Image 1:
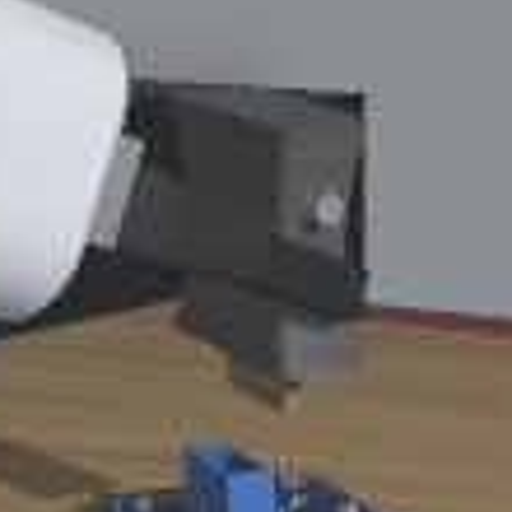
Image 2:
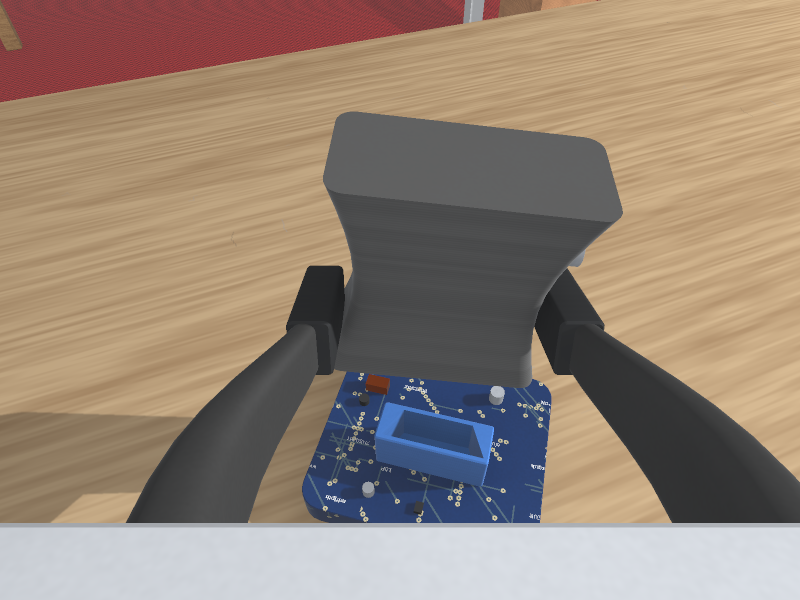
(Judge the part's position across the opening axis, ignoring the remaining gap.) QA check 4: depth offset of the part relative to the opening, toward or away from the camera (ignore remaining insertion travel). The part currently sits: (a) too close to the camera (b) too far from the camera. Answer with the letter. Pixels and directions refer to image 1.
b
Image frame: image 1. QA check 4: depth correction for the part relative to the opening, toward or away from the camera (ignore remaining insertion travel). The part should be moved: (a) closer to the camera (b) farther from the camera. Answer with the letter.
a
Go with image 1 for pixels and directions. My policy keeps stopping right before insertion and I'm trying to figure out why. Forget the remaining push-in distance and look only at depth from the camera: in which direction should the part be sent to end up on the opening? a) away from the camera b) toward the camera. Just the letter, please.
b
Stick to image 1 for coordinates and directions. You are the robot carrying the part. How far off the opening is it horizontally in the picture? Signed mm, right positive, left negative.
+9.5 mm
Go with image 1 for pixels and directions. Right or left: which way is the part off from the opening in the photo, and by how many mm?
Right, 9.5 mm
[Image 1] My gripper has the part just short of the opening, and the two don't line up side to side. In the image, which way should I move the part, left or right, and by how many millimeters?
Left, 9.5 mm
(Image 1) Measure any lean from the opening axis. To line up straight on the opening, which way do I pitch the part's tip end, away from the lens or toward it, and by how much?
Toward the lens, 6°
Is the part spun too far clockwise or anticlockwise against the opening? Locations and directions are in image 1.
anticlockwise
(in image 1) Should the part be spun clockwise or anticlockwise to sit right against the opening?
clockwise
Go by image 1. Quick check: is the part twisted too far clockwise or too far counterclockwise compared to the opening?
counterclockwise
